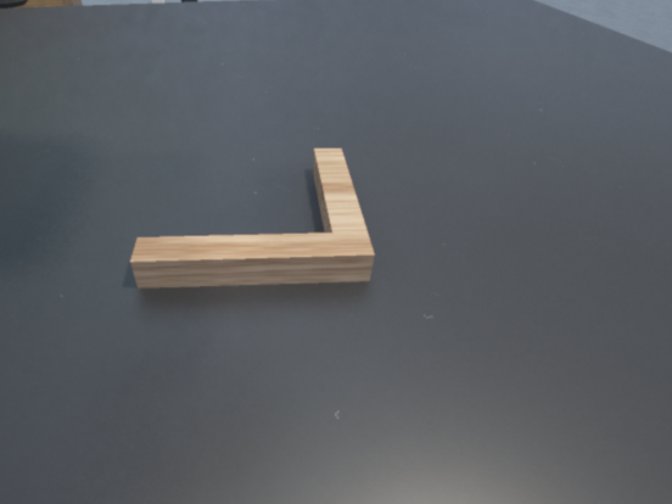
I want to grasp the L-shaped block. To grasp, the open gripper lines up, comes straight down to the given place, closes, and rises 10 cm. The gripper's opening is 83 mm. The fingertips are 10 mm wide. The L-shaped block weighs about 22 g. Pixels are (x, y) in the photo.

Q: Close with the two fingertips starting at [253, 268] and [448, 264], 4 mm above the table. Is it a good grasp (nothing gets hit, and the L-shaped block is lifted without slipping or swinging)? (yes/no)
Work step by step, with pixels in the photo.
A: Way in: a finger hits the L-shaped block at [243, 243].
Answer: no
